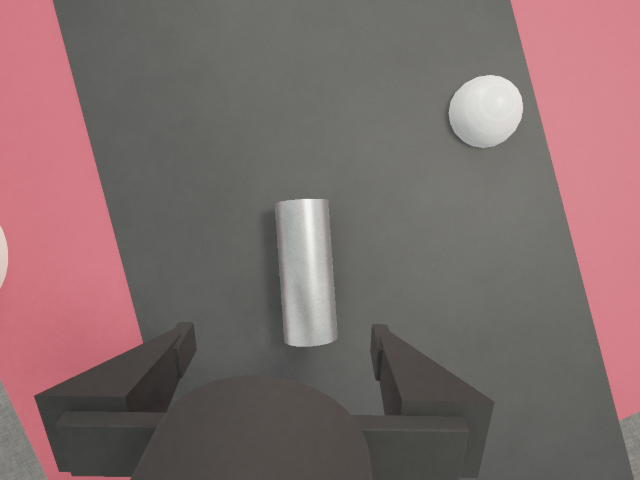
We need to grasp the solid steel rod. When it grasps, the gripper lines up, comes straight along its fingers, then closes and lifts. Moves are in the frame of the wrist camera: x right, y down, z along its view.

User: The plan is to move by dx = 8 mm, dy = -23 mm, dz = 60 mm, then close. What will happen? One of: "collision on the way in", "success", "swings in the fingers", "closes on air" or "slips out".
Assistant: success
